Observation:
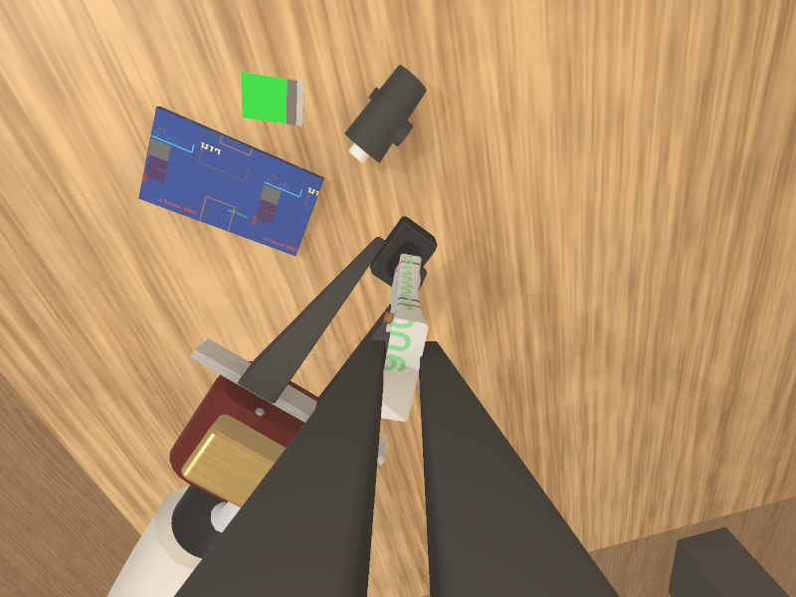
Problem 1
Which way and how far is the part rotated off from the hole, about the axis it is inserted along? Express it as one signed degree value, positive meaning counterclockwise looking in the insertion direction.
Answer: +26°
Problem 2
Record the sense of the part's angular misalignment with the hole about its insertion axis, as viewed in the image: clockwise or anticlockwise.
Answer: anticlockwise
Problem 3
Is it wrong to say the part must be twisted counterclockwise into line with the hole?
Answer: Yes
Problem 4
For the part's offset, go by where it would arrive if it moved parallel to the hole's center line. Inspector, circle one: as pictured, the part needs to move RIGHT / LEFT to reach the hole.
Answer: Left
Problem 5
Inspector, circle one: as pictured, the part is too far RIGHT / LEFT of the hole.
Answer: Right
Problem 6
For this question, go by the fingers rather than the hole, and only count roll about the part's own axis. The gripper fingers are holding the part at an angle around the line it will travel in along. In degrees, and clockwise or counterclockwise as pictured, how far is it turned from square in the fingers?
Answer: 9 degrees, clockwise
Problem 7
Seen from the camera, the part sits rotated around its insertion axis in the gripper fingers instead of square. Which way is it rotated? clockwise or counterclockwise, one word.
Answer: clockwise
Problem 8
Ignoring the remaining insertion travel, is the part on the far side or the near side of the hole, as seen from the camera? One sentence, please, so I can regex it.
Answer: It is on the far side.
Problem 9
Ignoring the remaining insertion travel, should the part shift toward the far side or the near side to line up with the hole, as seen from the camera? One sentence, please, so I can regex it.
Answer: It should shift toward the near side.
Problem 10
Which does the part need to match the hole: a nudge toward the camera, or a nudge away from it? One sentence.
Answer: It needs a nudge toward the camera.
